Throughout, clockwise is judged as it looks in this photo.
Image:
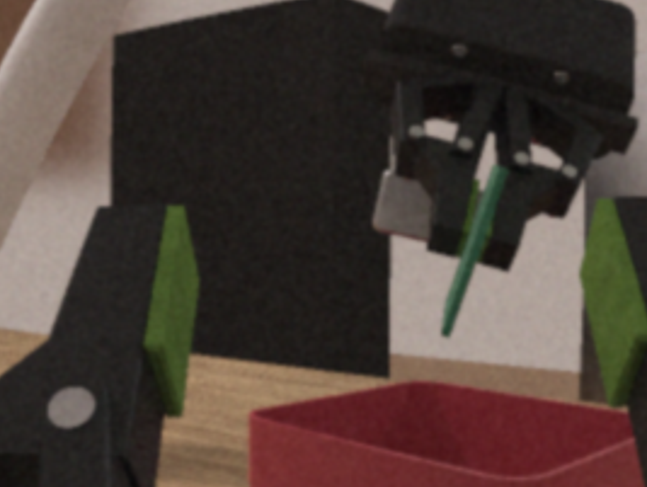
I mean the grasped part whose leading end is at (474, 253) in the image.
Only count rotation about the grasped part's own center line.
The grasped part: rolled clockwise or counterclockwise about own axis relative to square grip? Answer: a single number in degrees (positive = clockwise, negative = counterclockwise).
4.5

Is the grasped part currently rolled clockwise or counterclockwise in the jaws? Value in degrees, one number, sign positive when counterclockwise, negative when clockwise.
-4.5
